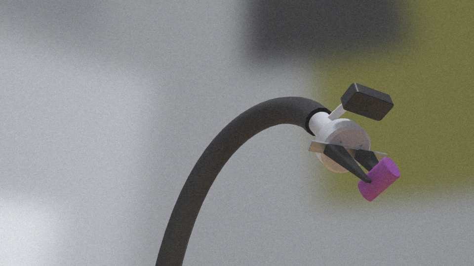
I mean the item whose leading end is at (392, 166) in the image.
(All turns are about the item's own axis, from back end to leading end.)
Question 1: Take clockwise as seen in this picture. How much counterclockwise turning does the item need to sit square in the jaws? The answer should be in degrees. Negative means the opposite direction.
-16

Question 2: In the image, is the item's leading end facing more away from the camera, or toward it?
toward

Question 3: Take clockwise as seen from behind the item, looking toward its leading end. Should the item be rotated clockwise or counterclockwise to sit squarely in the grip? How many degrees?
counterclockwise, 16°

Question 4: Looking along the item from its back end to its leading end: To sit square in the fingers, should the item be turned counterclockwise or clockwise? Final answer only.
counterclockwise
